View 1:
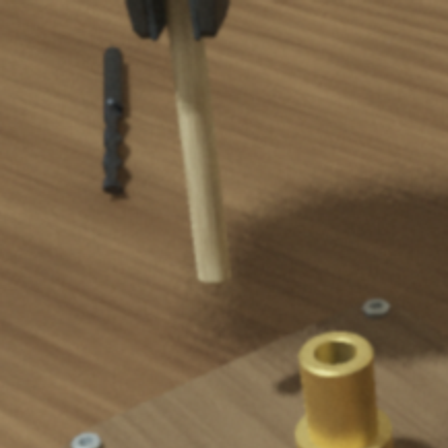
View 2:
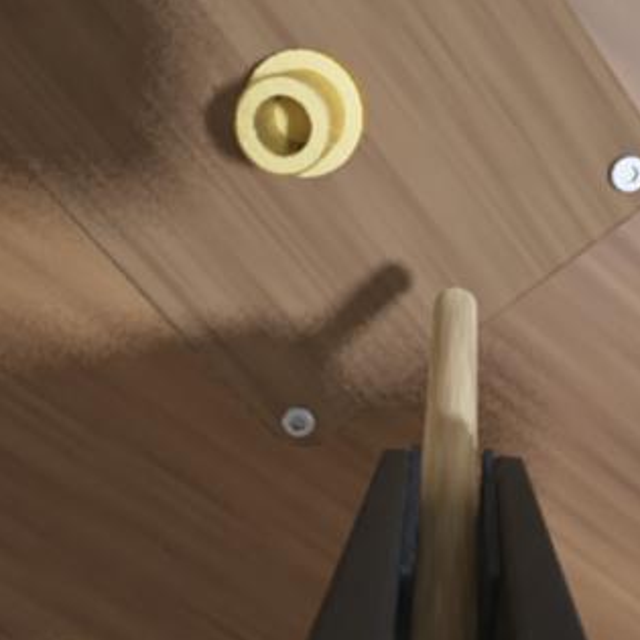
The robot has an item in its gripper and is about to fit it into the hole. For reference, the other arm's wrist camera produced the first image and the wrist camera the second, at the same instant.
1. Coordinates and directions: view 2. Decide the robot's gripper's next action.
Swing the item's tail end 13.7° up in the image, pivoting on its tip. Shift the item 19.3 mm left and 19.9 mm up in the image. Then guide it straight in.
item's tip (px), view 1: x=215, y=281
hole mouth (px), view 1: x=335, y=351
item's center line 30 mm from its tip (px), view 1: x=191, y=76
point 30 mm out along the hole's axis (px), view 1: x=315, y=156
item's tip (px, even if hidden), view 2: x=455, y=304
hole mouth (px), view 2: x=282, y=126
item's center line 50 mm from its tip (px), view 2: x=443, y=628
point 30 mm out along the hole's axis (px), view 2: x=217, y=162
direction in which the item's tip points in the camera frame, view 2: [0.03, -0.62, 0.78]
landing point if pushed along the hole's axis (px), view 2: x=455, y=302
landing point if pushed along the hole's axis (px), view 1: x=216, y=284
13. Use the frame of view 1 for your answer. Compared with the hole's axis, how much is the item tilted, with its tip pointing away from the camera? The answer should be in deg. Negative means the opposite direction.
-13.5
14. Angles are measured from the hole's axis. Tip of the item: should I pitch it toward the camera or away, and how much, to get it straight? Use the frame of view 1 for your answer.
Away, 13.5°
